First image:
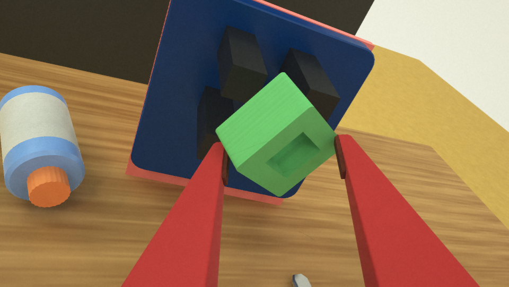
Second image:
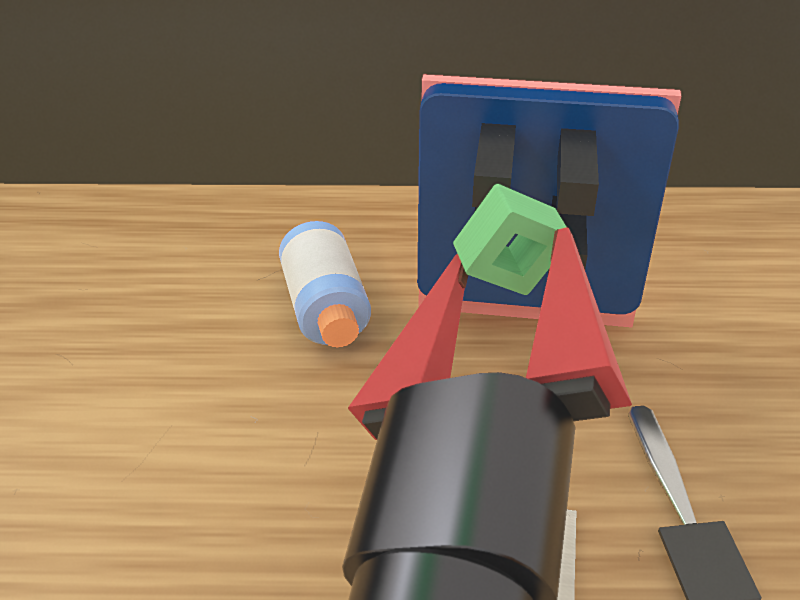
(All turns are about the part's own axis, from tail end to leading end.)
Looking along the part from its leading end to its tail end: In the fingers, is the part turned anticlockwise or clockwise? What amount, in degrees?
27.7° clockwise
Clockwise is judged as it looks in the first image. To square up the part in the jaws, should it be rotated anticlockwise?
no
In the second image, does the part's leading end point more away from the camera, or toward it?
away
